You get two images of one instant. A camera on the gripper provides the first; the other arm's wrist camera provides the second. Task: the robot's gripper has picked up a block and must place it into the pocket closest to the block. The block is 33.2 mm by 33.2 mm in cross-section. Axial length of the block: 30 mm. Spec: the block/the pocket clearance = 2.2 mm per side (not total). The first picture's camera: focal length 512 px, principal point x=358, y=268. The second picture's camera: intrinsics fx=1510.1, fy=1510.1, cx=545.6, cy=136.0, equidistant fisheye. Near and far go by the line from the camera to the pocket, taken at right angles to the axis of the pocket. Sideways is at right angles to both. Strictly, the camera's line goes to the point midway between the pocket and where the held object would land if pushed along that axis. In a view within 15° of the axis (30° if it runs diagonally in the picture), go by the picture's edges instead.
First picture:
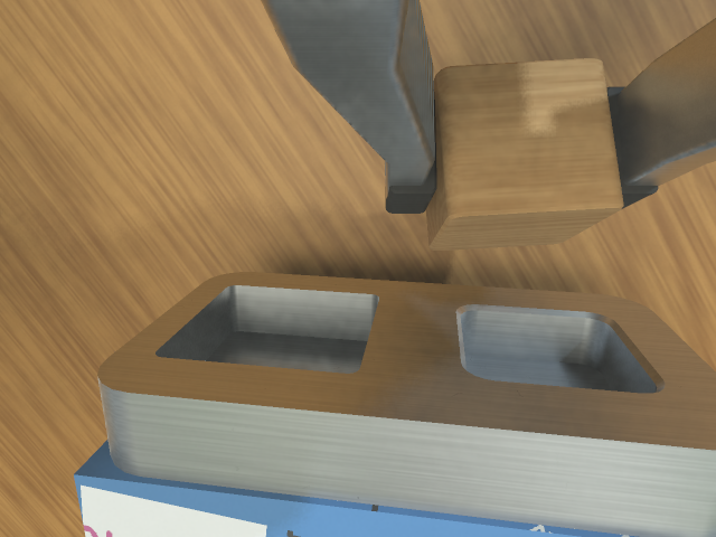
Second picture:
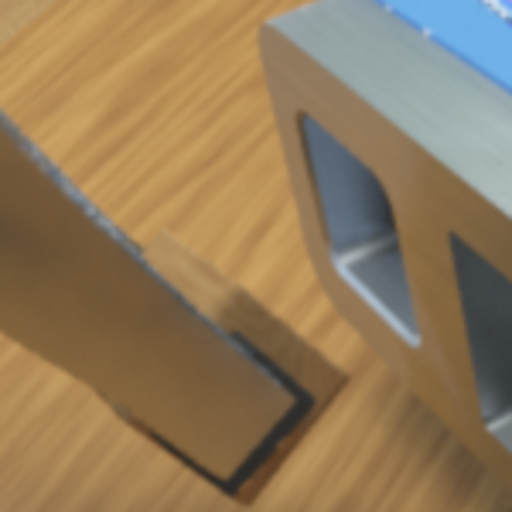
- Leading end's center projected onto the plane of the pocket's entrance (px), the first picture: x=501, y=340
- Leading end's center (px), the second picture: x=255, y=301
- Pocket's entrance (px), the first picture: x=546, y=341
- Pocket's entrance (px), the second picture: x=355, y=226
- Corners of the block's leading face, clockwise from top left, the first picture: x=453, y=217, x=625, y=207, x=560, y=243, x=430, y=251
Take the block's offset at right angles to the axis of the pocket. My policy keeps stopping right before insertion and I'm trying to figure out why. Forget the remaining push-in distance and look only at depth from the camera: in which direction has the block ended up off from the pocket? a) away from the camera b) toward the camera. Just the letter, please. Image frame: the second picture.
b
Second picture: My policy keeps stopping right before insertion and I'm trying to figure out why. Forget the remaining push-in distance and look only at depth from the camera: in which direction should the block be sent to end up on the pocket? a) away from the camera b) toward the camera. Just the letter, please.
a
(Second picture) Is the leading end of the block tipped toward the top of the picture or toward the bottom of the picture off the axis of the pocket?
Up
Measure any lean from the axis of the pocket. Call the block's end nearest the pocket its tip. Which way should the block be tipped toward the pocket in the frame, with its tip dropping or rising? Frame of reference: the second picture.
dropping
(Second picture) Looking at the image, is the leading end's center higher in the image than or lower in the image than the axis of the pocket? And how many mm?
Lower, 4.8 mm
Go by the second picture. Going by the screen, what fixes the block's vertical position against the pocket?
Bring it higher
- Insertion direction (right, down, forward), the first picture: [-0.02, 0.95, 0.32]
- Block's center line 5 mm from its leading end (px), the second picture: x=238, y=322
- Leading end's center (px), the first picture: x=514, y=232
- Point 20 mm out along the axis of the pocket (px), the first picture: x=558, y=258
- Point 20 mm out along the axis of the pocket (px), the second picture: x=263, y=269
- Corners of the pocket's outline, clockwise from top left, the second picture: x=294, y=106, x=385, y=187, x=419, y=350, x=330, y=260
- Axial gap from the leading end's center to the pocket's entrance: 25.8 mm
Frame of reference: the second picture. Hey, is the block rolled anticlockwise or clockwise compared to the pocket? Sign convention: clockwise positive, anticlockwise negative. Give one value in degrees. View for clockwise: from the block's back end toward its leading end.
-8
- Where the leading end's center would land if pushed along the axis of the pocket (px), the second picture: x=379, y=244
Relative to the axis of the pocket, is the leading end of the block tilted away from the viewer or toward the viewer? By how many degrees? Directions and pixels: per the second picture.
Toward, 10°
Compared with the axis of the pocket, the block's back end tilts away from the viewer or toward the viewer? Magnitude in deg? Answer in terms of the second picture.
Away, 10°
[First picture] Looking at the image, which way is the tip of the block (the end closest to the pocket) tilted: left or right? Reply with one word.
right
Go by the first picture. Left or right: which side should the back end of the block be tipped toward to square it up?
Right
